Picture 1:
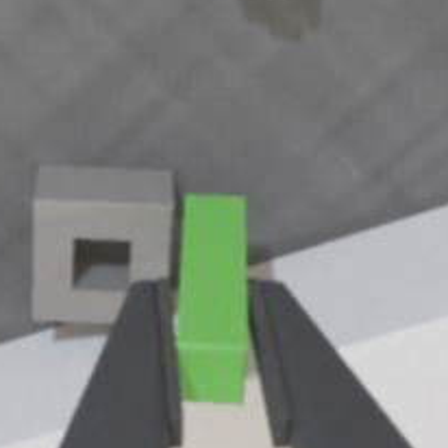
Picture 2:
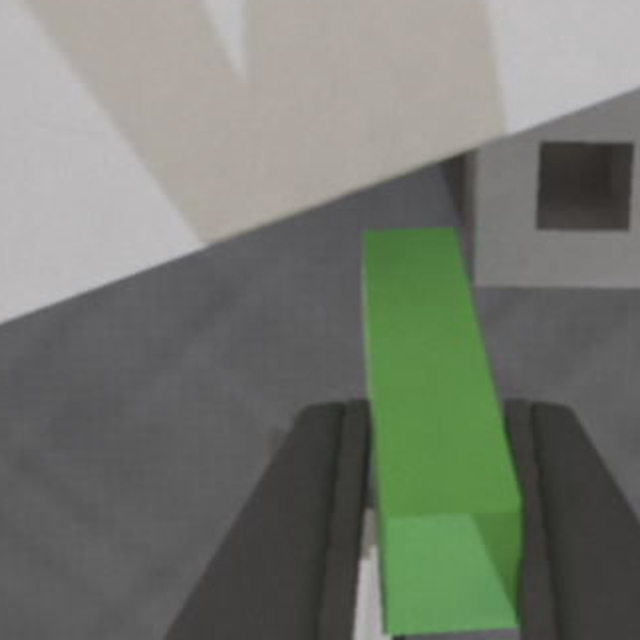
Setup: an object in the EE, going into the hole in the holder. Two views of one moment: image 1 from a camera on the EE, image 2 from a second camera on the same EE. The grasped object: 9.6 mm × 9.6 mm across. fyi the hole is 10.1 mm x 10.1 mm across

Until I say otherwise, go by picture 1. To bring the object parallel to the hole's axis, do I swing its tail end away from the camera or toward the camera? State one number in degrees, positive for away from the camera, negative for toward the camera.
-1

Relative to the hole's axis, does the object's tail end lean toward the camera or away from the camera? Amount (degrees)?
away, 1 degree

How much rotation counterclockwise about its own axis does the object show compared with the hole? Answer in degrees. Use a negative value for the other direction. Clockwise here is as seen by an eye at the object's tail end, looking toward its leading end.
2

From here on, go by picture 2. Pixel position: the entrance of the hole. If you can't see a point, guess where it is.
(584, 186)

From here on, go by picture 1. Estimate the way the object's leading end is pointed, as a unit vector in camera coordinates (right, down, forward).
[0.09, -0.52, 0.85]

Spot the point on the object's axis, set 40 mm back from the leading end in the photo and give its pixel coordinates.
(210, 350)

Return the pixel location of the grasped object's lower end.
(213, 221)

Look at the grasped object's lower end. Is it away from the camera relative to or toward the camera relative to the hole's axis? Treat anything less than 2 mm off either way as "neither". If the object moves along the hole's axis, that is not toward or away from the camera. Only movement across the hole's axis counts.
toward

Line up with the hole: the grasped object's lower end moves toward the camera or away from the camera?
away

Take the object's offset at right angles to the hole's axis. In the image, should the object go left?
Yes

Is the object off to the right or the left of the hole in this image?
The right

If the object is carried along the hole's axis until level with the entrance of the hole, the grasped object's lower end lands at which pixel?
(213, 219)

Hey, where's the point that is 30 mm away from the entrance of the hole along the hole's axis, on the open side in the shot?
(96, 359)

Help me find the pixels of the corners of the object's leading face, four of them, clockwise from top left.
(185, 193), (244, 196), (241, 247), (183, 245)

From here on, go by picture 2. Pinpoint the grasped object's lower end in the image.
(407, 270)

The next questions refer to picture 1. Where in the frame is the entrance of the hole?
(101, 265)

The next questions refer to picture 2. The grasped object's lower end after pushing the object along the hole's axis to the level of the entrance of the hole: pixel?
(407, 268)

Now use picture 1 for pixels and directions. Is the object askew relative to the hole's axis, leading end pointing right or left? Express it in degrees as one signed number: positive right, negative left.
3

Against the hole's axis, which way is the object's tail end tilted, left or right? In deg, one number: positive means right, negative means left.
-3

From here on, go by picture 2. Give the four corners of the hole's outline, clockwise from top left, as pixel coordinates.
(539, 140), (634, 142), (629, 232), (535, 230)

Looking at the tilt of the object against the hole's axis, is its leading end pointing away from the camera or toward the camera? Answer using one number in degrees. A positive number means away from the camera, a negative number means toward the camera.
0
